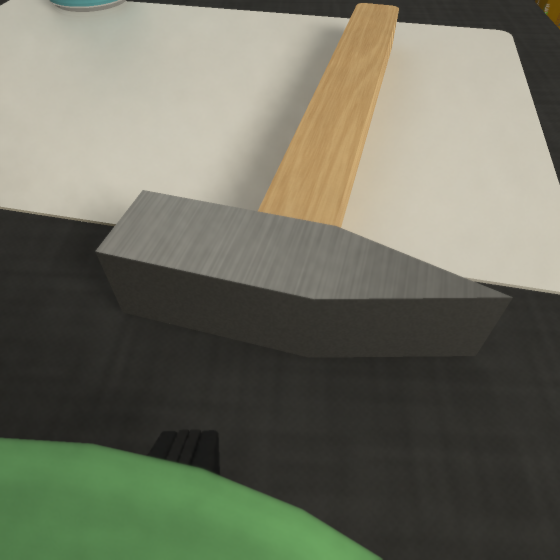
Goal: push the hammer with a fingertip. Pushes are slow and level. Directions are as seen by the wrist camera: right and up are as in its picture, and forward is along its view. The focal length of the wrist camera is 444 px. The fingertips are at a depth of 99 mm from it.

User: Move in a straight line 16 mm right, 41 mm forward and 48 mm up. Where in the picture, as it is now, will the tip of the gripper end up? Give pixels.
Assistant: [267, 259]

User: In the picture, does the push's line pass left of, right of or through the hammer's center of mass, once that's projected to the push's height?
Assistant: Through it

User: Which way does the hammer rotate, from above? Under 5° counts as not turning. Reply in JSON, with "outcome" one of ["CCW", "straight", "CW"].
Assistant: {"outcome": "straight"}
